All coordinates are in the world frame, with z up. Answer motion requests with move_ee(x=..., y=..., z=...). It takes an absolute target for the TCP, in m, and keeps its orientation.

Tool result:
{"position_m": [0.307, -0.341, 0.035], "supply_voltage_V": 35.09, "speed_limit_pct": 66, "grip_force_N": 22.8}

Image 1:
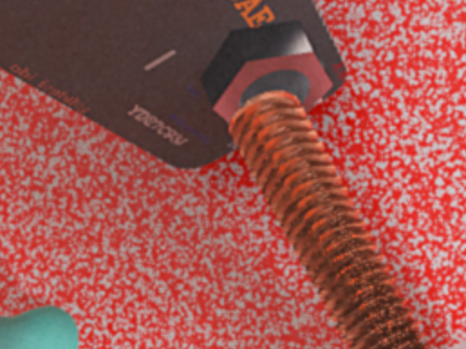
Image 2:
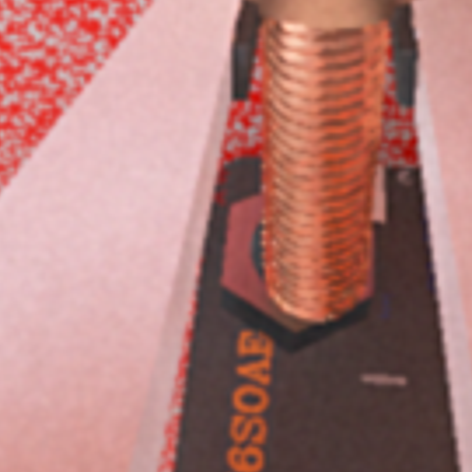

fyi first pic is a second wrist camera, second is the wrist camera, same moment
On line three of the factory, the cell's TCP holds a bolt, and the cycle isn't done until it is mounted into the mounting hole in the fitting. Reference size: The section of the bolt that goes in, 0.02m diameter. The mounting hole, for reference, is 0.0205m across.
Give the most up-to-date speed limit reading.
66%
